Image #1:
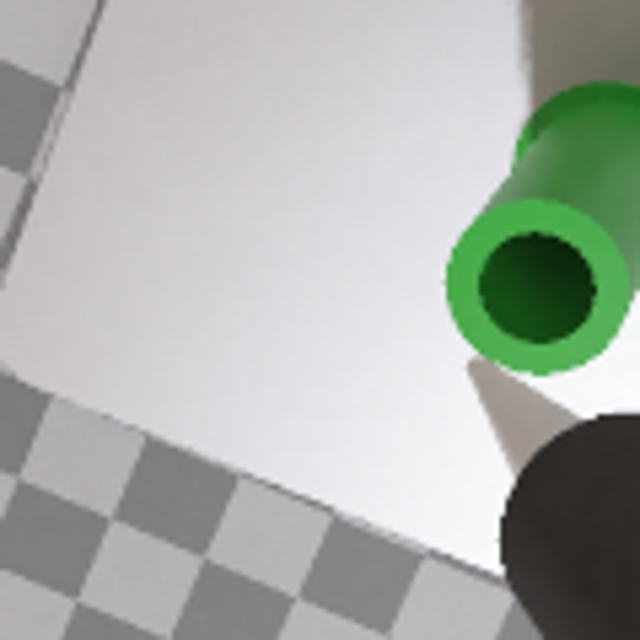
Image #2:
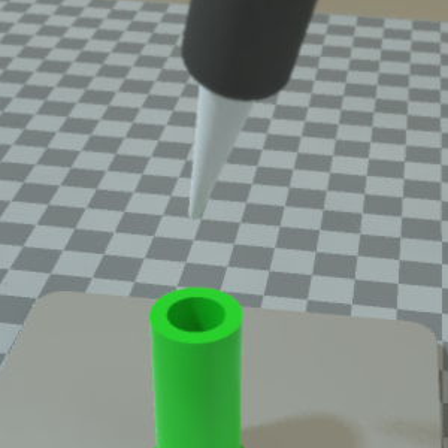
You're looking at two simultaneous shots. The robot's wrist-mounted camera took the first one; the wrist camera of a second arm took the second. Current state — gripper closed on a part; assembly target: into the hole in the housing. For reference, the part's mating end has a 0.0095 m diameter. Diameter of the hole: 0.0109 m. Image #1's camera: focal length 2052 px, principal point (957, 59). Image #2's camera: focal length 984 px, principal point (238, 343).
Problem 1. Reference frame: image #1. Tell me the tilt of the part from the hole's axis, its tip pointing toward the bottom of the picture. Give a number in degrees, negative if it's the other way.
3
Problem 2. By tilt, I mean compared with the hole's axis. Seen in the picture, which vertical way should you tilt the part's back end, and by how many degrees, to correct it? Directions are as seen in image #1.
Down, 3°
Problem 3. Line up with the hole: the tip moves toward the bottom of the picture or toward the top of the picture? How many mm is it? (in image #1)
down, 0.2 mm
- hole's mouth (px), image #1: (537, 288)
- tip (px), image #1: (477, 367)
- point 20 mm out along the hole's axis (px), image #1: (489, 366)
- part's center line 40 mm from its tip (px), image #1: (620, 531)
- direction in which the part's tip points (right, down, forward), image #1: [-0.44, -0.14, 0.89]
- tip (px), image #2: (194, 214)
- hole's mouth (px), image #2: (196, 314)
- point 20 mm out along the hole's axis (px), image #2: (194, 220)
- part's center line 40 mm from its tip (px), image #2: (239, 50)
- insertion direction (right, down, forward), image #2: [-0.01, 0.78, 0.62]
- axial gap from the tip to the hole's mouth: 20.6 mm
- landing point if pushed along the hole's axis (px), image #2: (195, 311)
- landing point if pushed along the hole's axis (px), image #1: (527, 286)
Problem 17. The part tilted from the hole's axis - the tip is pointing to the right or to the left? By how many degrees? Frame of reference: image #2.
left, 9°
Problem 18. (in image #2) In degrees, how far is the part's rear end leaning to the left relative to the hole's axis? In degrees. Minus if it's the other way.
-9
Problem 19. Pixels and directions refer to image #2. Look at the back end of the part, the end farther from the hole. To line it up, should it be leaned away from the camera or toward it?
Away
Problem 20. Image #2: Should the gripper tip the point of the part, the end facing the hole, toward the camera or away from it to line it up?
Toward the camera
